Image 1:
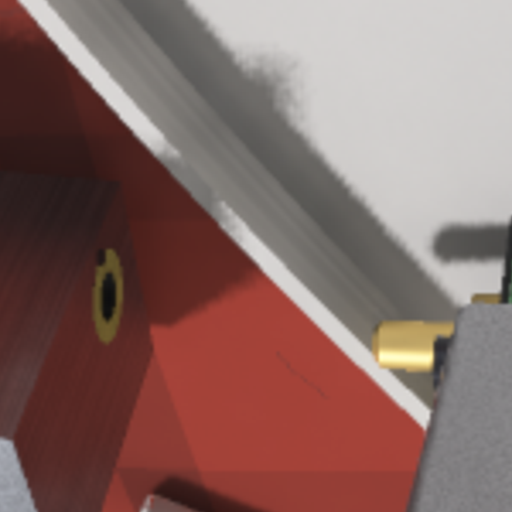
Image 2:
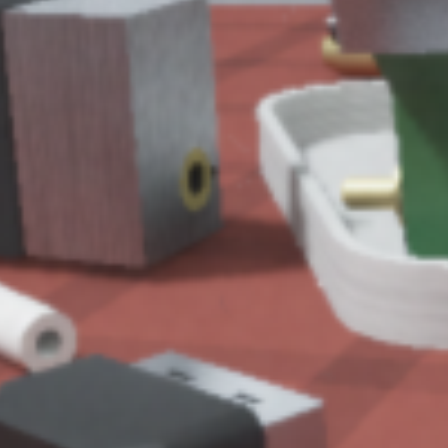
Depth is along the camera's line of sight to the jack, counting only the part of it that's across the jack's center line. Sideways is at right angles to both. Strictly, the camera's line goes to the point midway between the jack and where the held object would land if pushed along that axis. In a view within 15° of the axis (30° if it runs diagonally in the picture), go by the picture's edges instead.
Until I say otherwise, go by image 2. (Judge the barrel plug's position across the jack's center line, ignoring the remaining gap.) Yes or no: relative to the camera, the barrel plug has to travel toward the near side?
No
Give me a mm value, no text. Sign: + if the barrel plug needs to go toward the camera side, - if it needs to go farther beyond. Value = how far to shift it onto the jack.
-3.9
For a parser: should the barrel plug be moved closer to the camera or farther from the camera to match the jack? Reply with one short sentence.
It should be moved farther from the camera.
